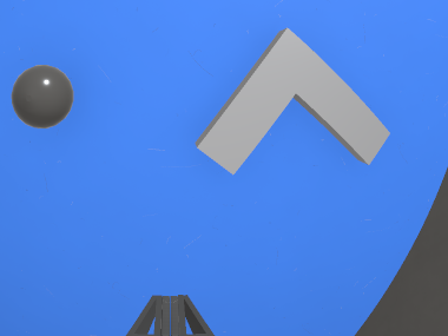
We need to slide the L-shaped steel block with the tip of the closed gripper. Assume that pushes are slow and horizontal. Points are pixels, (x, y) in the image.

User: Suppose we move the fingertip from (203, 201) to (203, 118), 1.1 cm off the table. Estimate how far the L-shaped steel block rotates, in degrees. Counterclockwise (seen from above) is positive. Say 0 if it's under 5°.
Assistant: -16

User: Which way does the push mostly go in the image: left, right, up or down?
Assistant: up
